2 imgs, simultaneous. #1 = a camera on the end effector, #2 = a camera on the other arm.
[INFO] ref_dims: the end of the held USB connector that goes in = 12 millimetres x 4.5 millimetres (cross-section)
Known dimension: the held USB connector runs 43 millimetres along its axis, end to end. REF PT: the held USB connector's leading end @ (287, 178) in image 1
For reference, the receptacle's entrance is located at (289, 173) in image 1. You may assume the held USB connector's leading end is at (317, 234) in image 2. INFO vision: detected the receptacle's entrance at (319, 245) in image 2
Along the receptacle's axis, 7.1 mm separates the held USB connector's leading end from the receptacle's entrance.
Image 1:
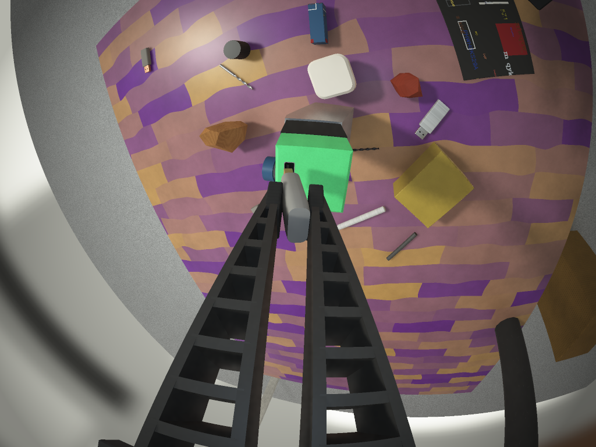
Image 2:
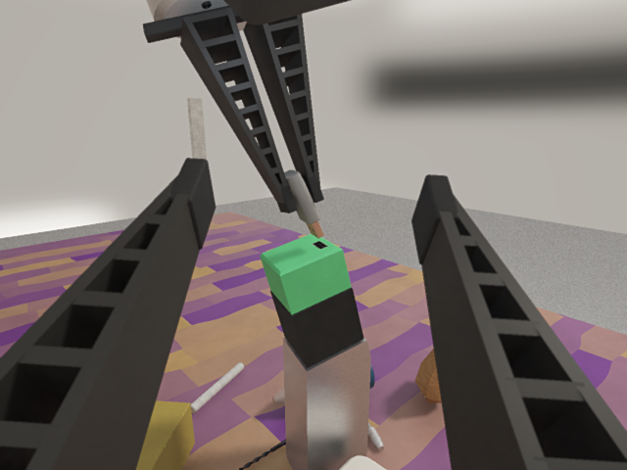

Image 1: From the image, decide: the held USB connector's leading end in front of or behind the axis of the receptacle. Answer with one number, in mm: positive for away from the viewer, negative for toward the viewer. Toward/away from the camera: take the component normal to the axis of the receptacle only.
0.1
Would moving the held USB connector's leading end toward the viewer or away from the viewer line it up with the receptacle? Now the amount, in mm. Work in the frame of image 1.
0.1 mm toward
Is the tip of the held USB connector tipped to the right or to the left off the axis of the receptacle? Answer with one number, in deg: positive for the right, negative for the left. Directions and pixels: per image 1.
-10
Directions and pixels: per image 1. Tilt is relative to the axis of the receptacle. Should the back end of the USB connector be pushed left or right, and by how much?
Left, 10°
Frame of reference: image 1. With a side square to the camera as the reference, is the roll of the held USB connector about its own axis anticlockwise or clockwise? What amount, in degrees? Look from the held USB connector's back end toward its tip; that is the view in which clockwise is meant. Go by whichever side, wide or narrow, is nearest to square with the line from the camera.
14° clockwise
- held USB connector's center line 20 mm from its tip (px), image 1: (291, 196)
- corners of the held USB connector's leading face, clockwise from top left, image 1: (283, 168), (292, 168), (291, 188), (282, 188)
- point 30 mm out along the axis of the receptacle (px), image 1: (283, 199)
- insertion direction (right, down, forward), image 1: [0.06, -0.59, 0.81]
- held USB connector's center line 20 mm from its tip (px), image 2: (305, 207)
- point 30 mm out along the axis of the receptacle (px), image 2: (308, 201)
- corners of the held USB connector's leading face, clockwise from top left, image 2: (311, 234), (316, 230), (324, 235), (318, 239)
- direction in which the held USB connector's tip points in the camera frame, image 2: [0.39, 0.82, 0.42]
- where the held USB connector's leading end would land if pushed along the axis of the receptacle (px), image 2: (320, 244)
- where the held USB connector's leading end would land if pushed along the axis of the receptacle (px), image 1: (288, 173)
